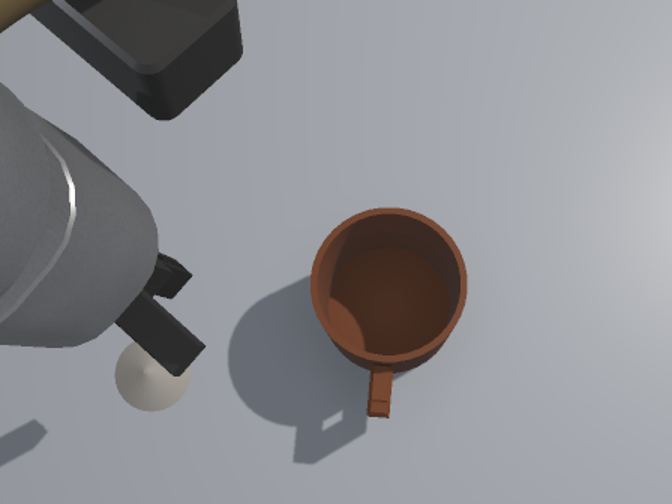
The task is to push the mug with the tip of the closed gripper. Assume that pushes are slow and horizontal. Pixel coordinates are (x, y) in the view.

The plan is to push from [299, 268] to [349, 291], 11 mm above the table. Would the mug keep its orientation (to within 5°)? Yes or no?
Yes
